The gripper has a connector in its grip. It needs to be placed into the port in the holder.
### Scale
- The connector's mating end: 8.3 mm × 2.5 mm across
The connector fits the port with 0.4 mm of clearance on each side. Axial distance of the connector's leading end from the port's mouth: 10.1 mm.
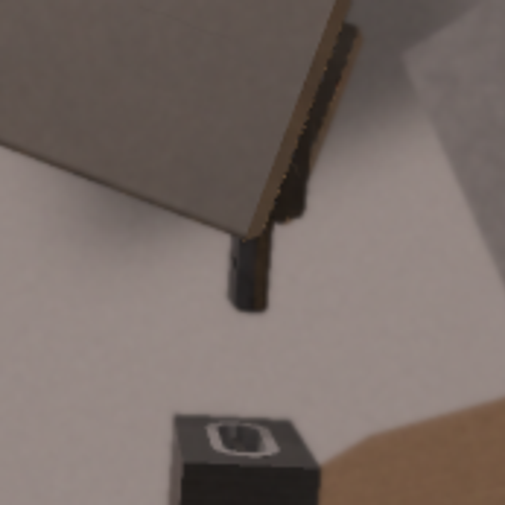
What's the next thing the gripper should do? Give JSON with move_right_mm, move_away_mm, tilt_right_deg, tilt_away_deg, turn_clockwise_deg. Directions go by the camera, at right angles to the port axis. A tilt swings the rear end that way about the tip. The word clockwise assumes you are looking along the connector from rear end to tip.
{"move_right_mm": 0.3, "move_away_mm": 0.0, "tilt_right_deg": 0, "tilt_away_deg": 0, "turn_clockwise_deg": 0}
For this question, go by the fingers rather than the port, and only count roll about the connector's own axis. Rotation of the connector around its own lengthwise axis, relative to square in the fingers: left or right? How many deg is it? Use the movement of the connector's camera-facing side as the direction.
Right, 14°
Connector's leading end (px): [246, 306]
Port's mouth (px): [241, 438]
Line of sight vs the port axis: 77°
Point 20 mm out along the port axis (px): [260, 174]
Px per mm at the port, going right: 13.1
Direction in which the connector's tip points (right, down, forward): [-0.06, 0.99, 0.16]
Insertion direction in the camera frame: [-0.06, 0.98, 0.16]
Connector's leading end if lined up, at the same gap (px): [250, 306]
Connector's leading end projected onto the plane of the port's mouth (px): [236, 438]
